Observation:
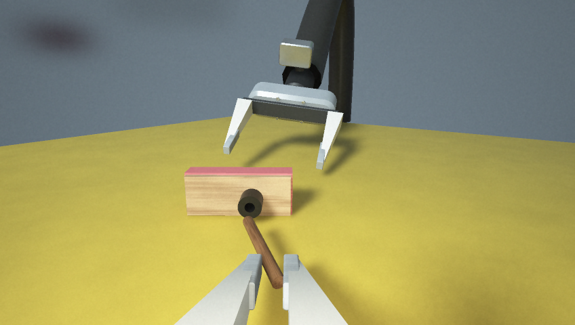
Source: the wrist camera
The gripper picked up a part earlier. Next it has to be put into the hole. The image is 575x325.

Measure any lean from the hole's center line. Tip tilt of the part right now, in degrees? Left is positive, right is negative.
+19°

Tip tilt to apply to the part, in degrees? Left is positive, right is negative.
-19°

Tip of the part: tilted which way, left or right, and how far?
19° to the left

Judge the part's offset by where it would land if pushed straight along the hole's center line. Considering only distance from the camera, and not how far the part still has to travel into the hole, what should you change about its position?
Move it farther from the camera

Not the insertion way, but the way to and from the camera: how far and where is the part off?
4.2 mm too close to the camera

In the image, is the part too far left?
No
